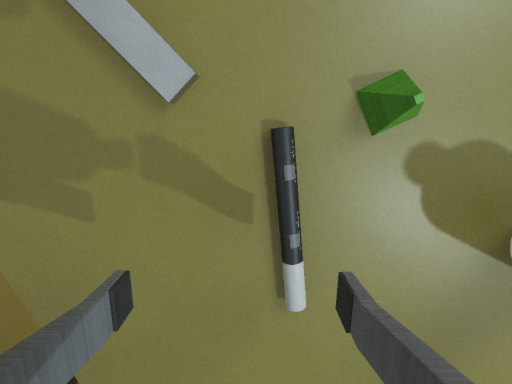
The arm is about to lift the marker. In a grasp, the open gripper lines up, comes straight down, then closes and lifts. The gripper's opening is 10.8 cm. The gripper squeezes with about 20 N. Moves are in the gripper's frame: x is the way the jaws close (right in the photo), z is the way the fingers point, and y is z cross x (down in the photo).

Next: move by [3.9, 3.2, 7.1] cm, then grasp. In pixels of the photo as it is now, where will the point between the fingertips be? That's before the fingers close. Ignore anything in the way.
[289, 274]

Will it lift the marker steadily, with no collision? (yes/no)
yes
